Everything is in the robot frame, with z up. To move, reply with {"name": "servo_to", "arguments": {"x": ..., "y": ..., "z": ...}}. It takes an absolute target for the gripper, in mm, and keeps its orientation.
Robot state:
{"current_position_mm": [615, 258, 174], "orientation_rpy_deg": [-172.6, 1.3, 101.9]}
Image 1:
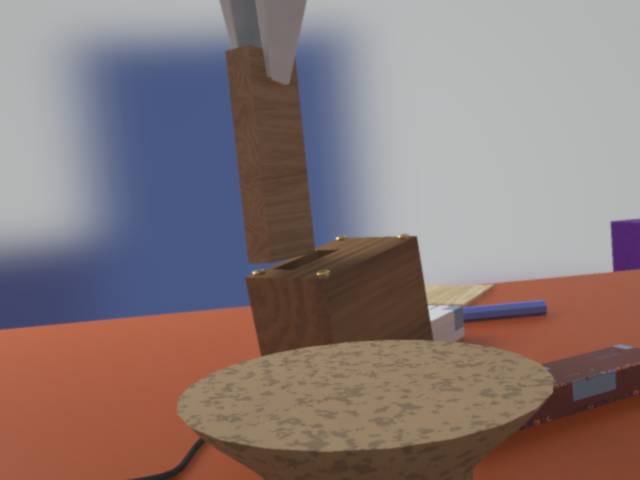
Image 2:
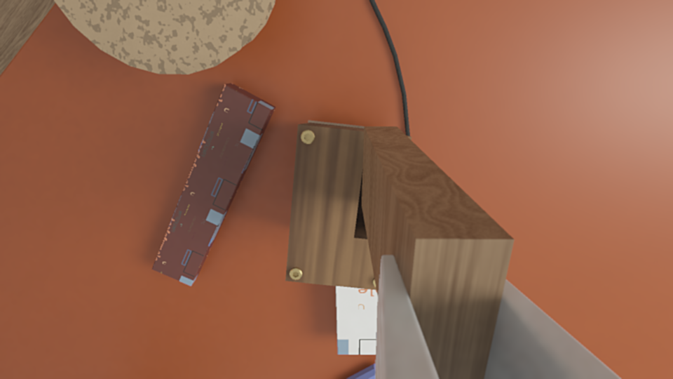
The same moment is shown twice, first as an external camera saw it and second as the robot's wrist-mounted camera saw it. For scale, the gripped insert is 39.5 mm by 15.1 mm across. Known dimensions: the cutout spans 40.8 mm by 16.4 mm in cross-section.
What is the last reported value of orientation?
[-172.6, 1.3, 101.9]
